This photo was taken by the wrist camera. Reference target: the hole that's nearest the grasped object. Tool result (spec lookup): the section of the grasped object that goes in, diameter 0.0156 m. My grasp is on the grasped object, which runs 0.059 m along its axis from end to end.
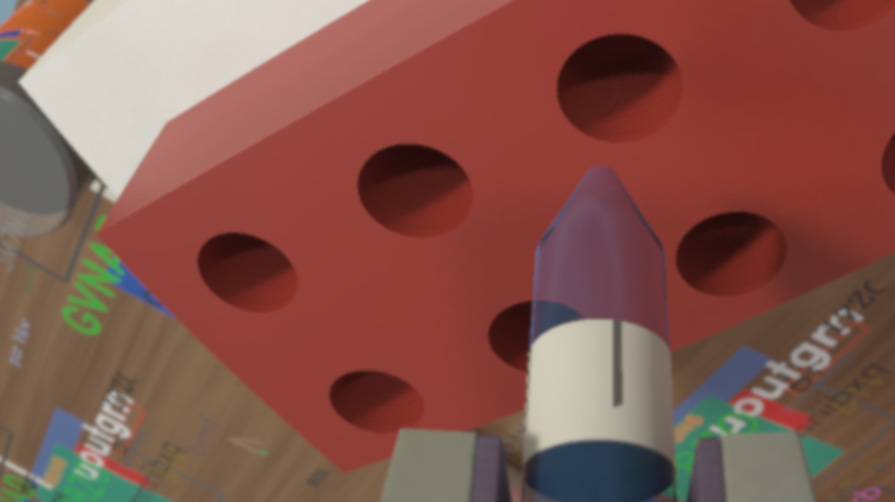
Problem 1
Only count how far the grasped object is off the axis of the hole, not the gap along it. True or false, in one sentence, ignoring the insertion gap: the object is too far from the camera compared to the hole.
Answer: True, it is too far from the camera.
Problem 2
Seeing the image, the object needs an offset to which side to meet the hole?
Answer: The right
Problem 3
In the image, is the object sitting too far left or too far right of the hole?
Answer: Left
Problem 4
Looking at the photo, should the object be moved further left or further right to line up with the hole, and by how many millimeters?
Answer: Further right, 3.1 mm
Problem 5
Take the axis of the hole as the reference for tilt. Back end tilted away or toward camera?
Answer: away
